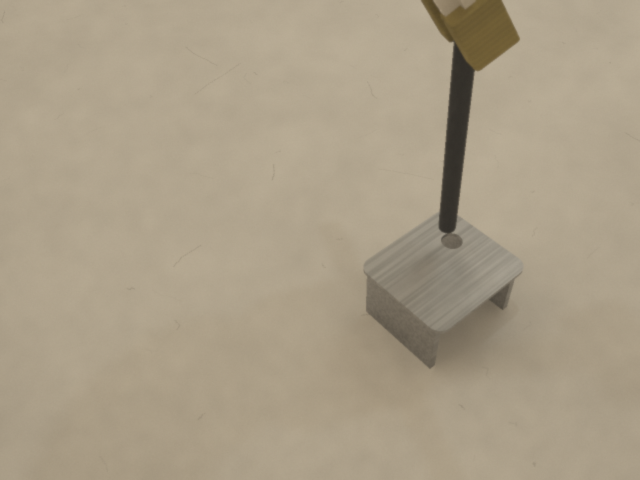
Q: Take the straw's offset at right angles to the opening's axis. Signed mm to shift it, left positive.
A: -3 mm
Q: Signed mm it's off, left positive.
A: 3 mm
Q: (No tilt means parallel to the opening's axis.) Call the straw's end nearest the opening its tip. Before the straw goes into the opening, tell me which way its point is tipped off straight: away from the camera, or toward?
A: Away
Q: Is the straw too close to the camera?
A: Yes.
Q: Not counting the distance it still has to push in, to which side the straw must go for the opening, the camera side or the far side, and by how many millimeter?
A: To the far side, 2 mm.
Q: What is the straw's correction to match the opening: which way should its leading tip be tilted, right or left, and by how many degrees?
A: Left, 1.6 degrees
